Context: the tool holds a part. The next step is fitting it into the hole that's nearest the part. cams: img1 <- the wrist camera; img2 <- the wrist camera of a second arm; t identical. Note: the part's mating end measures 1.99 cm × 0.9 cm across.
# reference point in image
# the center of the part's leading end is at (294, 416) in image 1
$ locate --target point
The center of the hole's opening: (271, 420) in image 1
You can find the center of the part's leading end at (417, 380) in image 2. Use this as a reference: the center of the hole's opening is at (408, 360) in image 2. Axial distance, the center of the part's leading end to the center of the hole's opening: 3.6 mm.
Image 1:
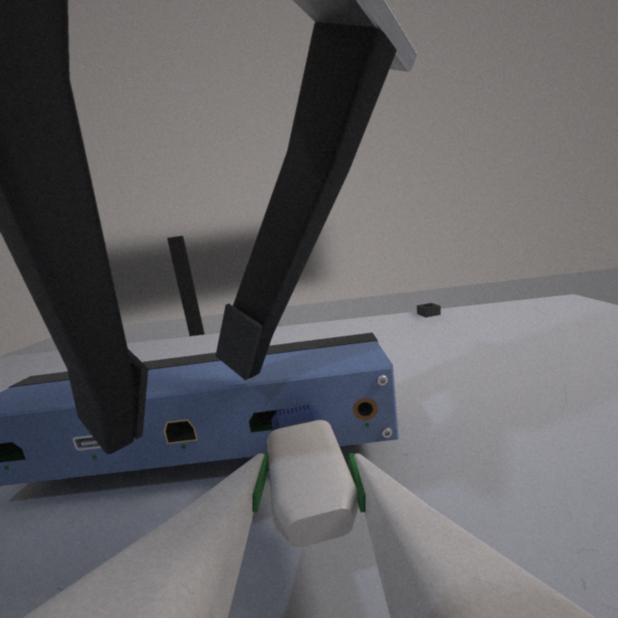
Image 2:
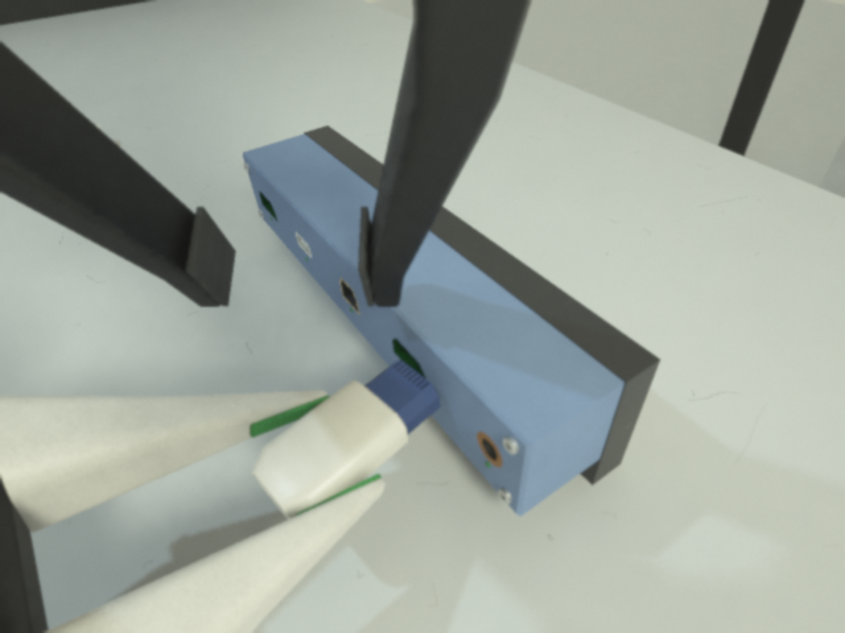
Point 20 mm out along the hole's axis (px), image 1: (265, 450)
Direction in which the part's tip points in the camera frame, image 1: [-0.18, -0.23, 0.96]
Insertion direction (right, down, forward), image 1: [0.00, -0.22, 0.97]
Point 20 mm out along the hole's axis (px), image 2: (355, 388)
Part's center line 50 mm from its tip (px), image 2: (281, 489)
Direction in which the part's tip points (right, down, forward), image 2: [0.72, -0.52, 0.46]
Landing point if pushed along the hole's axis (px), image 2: (426, 375)
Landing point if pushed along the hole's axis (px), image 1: (295, 411)

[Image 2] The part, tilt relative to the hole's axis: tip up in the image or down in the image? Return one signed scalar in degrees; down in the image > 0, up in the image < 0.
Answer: -9

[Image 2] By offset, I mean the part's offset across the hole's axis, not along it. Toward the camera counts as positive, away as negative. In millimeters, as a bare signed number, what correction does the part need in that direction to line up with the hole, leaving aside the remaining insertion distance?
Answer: -8.9

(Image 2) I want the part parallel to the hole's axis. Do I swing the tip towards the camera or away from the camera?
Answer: Towards

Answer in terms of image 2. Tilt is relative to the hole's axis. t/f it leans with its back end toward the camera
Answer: true

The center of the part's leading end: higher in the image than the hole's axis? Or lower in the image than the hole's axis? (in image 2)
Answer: Lower
